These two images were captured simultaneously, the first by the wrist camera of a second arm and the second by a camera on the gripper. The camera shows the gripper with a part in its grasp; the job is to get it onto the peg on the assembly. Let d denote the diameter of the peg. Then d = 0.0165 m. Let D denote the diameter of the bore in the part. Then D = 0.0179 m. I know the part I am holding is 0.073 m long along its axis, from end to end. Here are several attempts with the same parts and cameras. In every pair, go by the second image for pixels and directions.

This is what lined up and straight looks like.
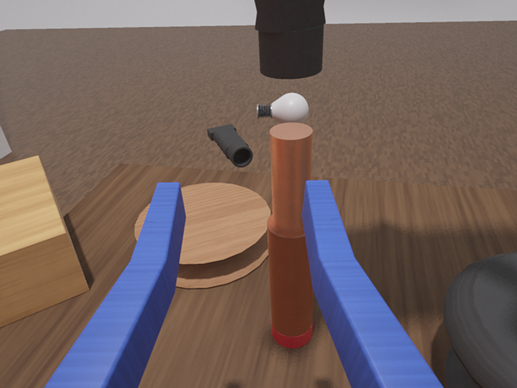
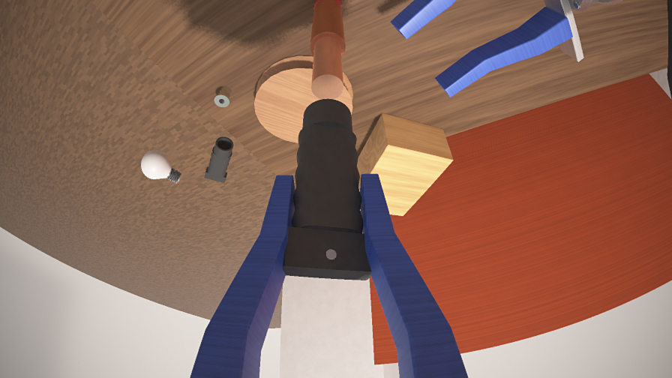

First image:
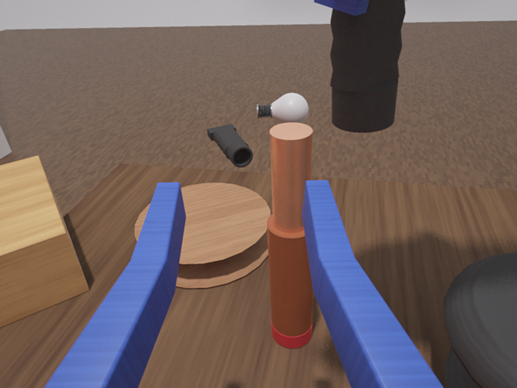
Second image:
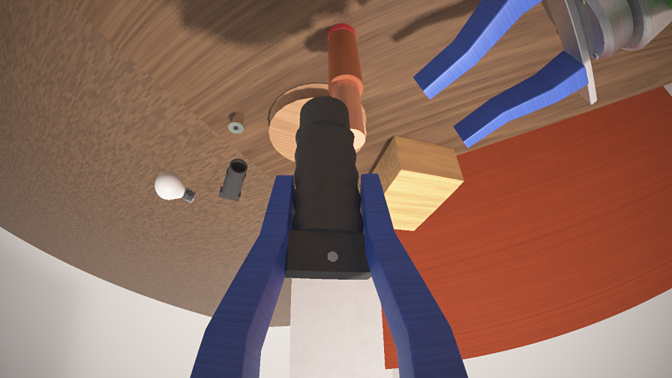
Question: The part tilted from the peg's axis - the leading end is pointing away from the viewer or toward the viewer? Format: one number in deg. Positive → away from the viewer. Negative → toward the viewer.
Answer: -2
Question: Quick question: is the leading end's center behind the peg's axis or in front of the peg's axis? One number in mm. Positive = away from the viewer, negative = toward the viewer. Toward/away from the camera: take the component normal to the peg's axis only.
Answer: -23
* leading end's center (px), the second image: (324, 114)
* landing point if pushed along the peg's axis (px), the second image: (324, 106)

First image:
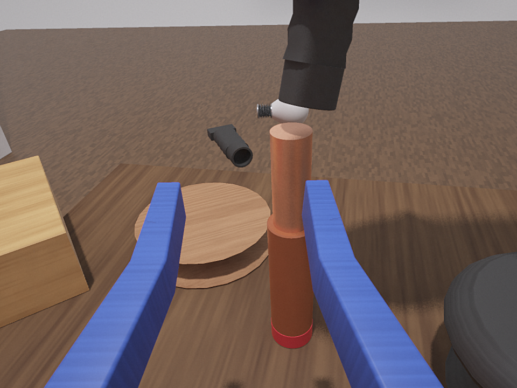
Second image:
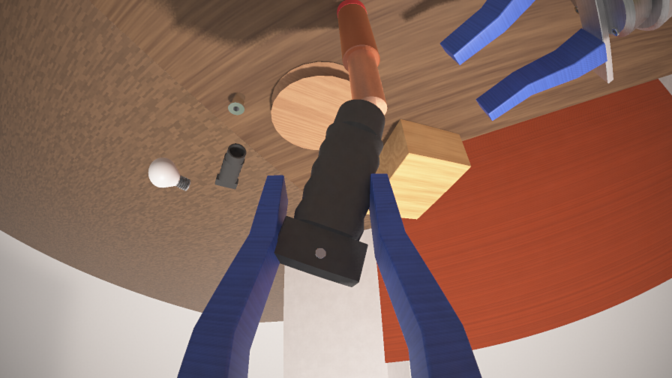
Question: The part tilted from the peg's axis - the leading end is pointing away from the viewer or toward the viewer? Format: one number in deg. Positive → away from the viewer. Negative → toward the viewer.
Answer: 4
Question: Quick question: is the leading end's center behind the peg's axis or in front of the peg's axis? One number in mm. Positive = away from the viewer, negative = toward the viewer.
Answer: -4
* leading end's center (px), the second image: (361, 117)
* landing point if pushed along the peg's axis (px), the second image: (359, 104)

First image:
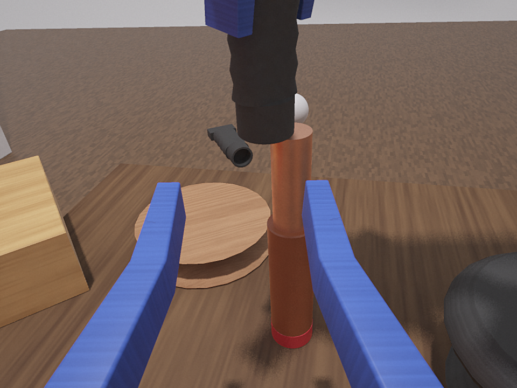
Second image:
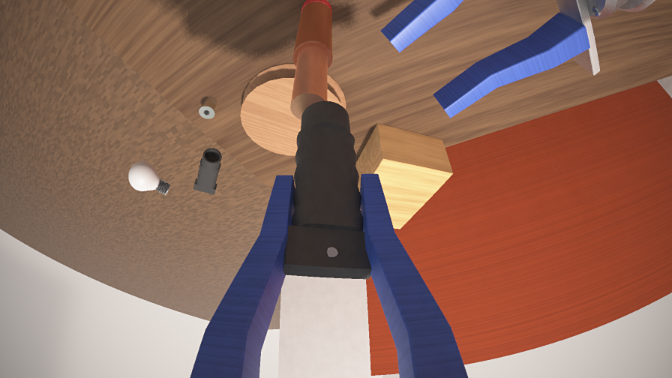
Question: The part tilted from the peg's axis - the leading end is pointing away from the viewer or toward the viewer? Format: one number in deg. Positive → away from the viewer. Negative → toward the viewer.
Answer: 2
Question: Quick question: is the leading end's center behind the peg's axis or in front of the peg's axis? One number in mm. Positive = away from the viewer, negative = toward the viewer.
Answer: 6
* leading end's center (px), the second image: (325, 119)
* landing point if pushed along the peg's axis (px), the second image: (325, 118)

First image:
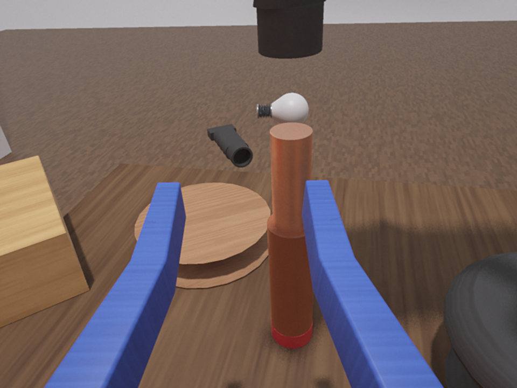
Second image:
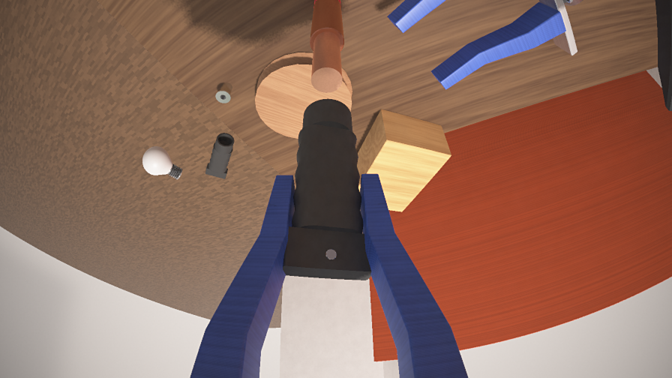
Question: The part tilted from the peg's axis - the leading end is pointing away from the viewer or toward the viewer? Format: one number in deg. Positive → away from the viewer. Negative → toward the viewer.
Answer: 0
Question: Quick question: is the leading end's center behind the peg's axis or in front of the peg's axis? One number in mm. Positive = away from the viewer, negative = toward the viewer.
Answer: 0
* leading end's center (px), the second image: (327, 117)
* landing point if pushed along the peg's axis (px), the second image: (327, 80)
